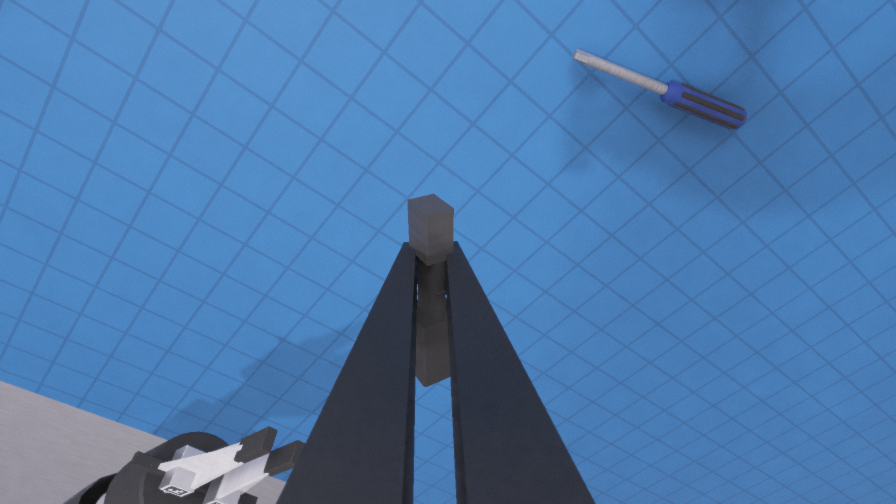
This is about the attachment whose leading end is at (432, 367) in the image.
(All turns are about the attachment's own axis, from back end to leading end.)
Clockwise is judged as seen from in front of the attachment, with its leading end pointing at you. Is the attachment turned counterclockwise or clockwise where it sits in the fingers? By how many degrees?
29° clockwise
